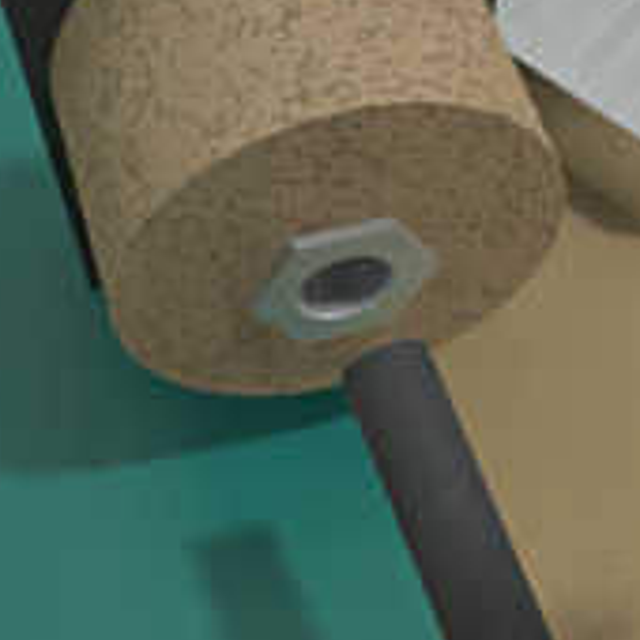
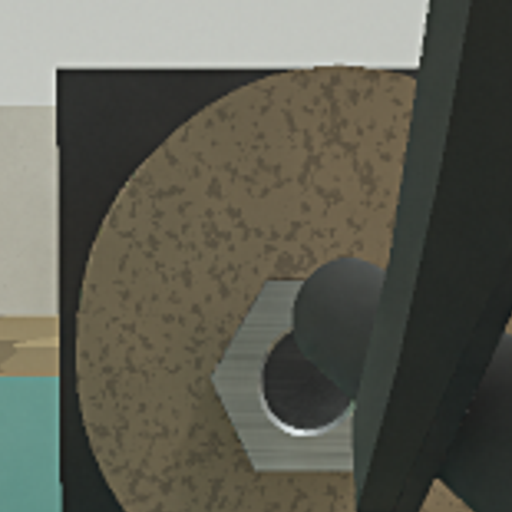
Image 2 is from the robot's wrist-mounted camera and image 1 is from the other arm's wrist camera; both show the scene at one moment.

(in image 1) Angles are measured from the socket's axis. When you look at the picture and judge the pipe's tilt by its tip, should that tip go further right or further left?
The tip should go further right.

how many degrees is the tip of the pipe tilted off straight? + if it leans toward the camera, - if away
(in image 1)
+5°

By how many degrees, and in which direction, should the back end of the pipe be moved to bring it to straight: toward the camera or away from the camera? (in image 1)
5°, toward the camera

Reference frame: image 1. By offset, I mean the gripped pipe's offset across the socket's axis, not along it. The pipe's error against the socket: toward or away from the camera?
Toward

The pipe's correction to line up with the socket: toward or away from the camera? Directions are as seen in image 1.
Away

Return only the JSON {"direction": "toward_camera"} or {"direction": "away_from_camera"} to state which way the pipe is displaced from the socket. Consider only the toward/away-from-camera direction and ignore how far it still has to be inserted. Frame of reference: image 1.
{"direction": "toward_camera"}
